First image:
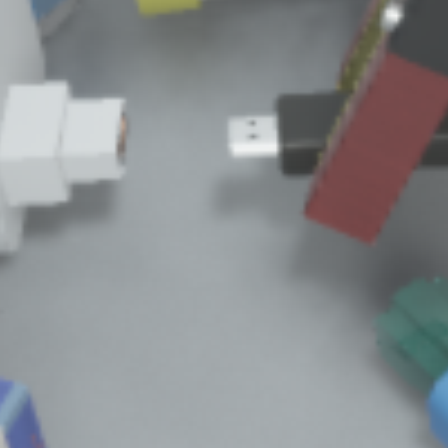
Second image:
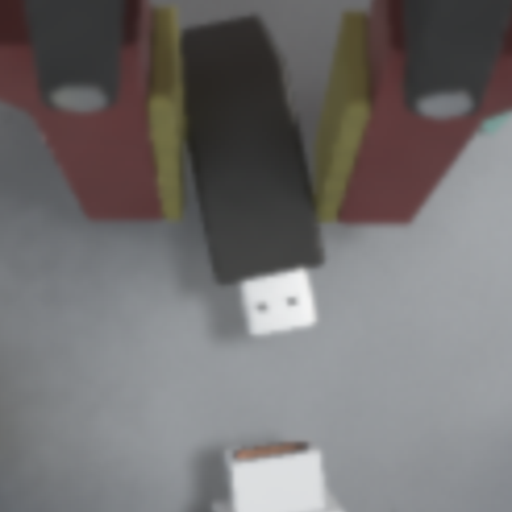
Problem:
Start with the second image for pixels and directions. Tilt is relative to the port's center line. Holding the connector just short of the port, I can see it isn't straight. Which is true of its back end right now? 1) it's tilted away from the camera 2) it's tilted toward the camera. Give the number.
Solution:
1
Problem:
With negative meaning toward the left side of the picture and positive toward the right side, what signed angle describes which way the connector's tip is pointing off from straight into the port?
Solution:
+6°
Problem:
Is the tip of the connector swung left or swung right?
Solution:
It's swung right.
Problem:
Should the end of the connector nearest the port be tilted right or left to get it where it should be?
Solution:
left
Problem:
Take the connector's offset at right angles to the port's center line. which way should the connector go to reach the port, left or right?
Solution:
left
